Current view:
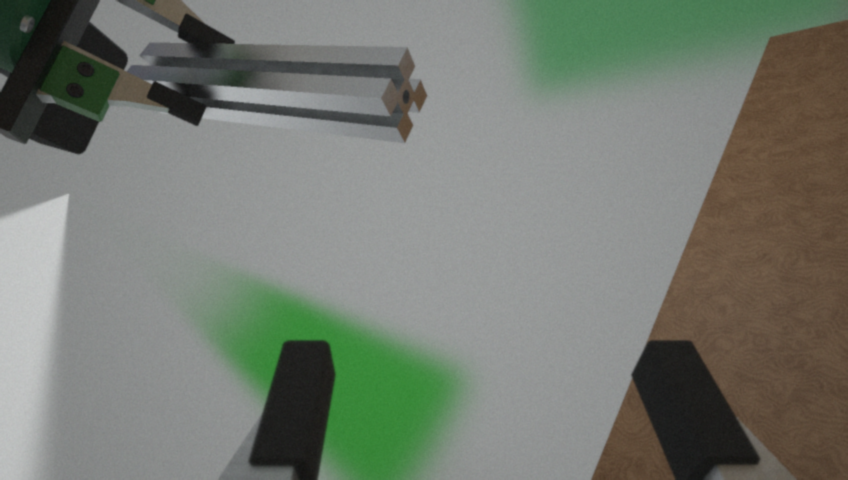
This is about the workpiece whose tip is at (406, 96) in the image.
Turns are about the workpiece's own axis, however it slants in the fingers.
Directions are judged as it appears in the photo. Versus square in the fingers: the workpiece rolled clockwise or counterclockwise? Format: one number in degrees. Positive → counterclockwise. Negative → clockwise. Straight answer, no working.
-11
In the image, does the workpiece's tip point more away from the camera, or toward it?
toward
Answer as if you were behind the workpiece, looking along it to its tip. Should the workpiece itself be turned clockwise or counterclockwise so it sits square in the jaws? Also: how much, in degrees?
11° clockwise
